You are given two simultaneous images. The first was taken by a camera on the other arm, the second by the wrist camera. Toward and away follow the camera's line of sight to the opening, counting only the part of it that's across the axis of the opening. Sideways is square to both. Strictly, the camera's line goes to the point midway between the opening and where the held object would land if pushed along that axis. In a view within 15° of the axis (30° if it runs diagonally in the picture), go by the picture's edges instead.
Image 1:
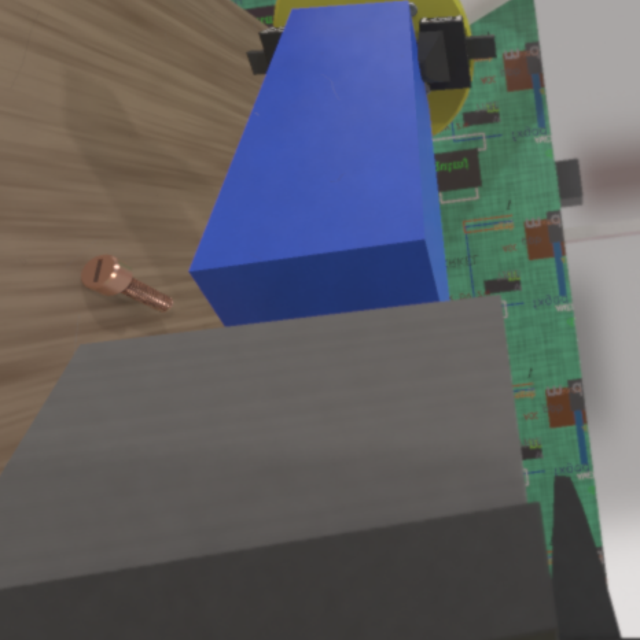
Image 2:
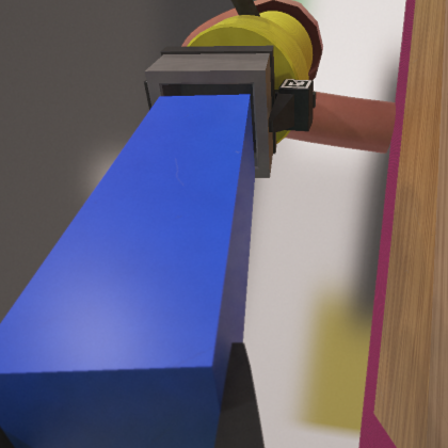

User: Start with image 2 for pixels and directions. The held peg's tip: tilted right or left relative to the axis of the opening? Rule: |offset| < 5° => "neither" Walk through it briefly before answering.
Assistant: Tip at [210, 137]
50 mm back along its center line: [193, 191]
If it were straight, that would be at [186, 192]
The difference has a component of 6.6 px right
At about 2.82 px/mm, that's 6.6 / 2.82 = 2.3 mm
Its rear end leans asin(2.3 / 50) = 3° that way, so its tip points left
Answer: neither
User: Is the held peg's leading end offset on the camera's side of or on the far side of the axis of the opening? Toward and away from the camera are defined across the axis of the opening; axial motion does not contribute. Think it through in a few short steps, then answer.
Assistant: Image 2: tip at [210, 137], opening at [211, 128]
Image 1: tip at [343, 331], opening at [355, 430]
Let g be the gap along the axis, d the offset away from image 2's camera, and s the offset to the right in image 2
s ≈ 1.1 mm
In image 2 it looks 4.3 mm out along the axis: 0.41 g + 0.91 d - 0.01 s = 4.3
In image 1 it looks 19.2 mm out along the axis: 0.83 g - 0.38 d - 0.42 s = 19.2
Solving: g = 21.4 mm, d = -4.9 mm
Answer: Camera's side
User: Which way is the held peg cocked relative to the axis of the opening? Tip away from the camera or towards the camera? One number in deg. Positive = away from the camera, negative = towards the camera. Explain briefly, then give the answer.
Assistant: If it were straight, the held peg would be seen about 26° from end-on
It's seen about 24° from end-on
Its rear end leans 26 - 24 = 2° towards the camera, so its tip points away from the camera
Answer: 2
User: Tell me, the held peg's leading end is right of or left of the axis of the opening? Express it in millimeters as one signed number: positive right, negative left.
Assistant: 1.1
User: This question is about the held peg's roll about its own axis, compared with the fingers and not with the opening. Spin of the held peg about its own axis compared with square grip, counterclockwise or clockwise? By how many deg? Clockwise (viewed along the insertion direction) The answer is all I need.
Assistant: 0°
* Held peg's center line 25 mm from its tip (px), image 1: [350, 254]
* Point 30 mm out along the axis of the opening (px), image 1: [369, 313]
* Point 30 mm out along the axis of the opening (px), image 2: [200, 153]
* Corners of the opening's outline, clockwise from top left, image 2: [161, 85], [252, 84], [257, 167], [175, 167]
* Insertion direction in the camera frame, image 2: [0.02, -0.56, 0.83]
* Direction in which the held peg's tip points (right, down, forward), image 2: [-0.03, -0.56, 0.83]
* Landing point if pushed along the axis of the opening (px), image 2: [217, 121]
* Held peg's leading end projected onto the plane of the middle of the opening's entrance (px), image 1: [329, 420]
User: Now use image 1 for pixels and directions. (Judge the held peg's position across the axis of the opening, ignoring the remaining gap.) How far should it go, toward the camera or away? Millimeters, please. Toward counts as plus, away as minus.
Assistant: -2.5 mm
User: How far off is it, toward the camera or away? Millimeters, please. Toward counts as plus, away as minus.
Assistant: +2.5 mm
